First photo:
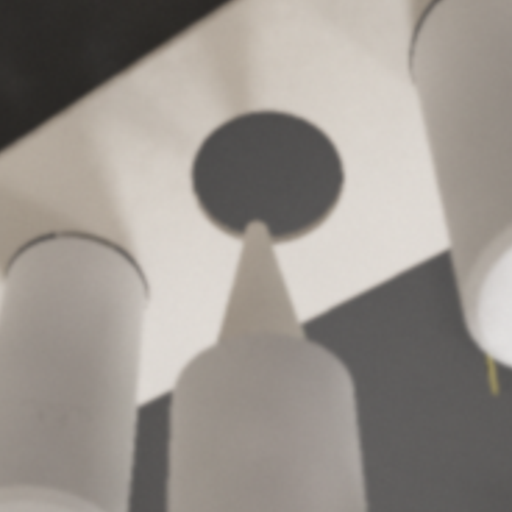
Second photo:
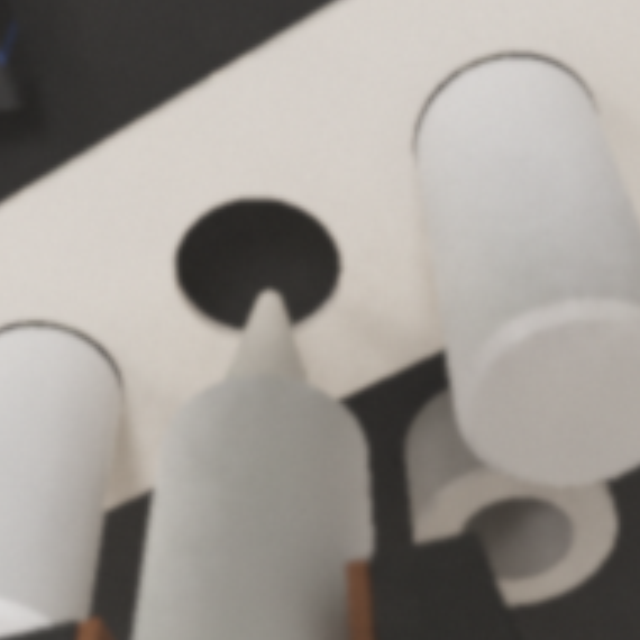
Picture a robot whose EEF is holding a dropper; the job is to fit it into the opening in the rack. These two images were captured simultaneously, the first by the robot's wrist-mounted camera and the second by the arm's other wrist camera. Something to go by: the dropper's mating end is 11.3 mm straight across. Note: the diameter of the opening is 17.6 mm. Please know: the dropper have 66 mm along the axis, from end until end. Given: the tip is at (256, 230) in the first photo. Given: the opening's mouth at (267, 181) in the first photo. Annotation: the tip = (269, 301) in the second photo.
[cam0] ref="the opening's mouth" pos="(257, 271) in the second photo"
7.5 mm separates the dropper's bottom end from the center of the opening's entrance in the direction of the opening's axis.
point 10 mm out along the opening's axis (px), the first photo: (269, 232)
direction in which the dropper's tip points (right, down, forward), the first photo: [-0.04, -0.76, 0.64]
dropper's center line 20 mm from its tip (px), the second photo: (265, 421)
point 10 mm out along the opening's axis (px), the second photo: (256, 327)
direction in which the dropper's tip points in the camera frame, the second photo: [0.04, -0.61, 0.79]
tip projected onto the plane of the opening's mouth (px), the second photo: (270, 260)
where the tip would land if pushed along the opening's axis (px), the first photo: (256, 191)
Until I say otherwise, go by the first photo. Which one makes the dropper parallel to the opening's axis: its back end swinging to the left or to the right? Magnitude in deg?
1 degree left
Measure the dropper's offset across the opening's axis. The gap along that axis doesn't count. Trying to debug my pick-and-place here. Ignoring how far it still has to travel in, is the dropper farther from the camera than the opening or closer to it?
Farther
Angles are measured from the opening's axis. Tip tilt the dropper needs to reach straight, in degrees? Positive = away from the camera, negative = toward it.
+3°
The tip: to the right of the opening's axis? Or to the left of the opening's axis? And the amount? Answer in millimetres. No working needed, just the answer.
1.3 mm left
